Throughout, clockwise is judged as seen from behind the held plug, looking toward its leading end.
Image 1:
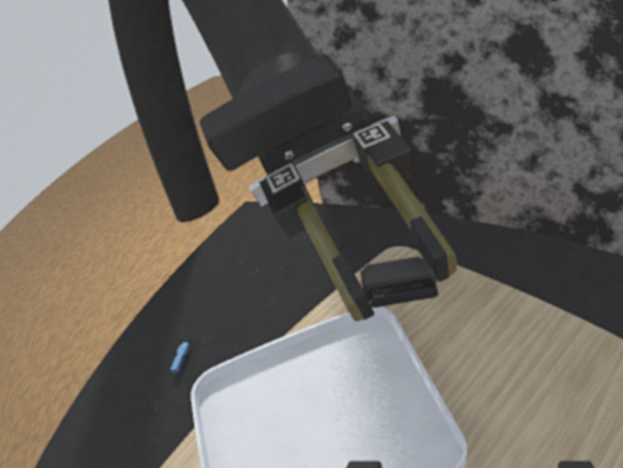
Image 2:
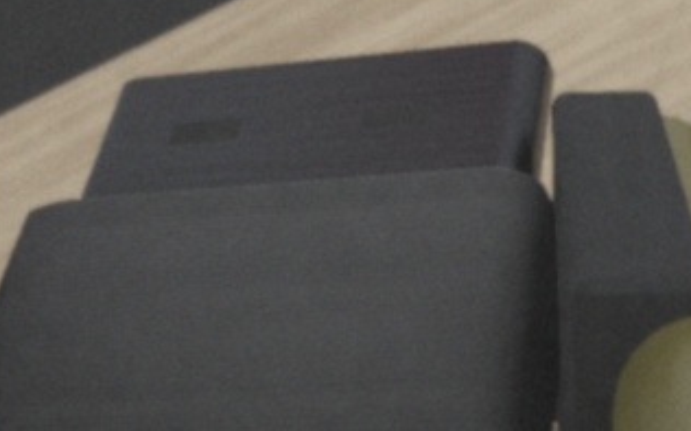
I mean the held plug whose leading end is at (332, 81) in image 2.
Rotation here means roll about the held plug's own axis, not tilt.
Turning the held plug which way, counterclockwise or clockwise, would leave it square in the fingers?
clockwise
